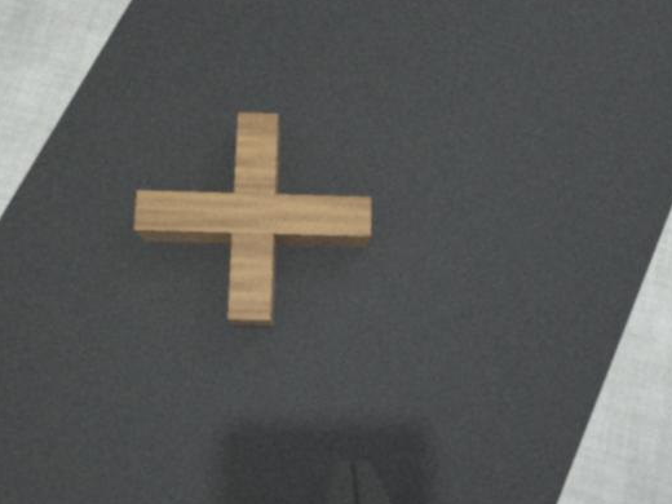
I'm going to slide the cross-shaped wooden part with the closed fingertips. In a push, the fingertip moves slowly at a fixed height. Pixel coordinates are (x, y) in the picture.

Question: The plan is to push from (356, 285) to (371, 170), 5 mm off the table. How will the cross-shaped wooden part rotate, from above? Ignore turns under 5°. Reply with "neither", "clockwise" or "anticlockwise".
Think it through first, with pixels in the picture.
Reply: In the picture, it goes mostly up.
The center of mass is at (255, 219).
The push's line passes right of the center of mass.
Pushing up, right of the center of mass, turns it counterclockwise.
Answer: anticlockwise
